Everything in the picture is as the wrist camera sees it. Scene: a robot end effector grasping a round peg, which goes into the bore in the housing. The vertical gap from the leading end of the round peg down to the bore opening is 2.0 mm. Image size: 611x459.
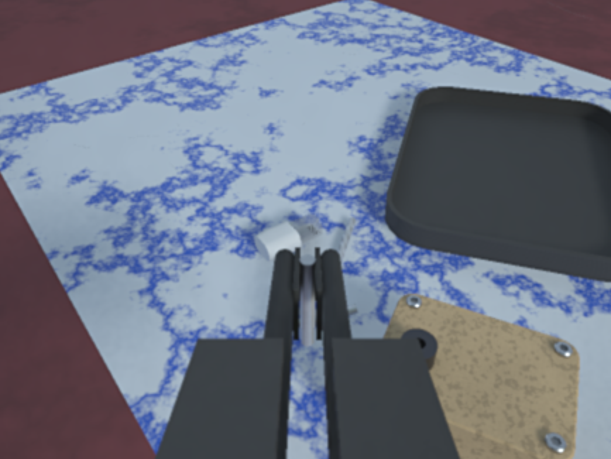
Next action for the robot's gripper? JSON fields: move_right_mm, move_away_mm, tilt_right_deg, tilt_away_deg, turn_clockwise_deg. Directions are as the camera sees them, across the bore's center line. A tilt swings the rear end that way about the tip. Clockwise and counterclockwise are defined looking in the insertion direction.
{"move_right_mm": 34.6, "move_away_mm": 5.4, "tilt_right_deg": -1, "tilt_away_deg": 0, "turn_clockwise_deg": 0}
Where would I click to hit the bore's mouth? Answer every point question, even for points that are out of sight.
(419, 343)
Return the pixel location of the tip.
(307, 340)
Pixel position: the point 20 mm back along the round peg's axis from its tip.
(307, 298)
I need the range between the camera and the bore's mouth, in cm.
16.9 cm
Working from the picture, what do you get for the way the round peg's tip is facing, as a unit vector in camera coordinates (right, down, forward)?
[0.00, 0.78, 0.63]
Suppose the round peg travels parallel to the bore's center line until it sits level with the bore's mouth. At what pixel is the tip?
(307, 344)
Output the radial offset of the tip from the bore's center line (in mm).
35 mm
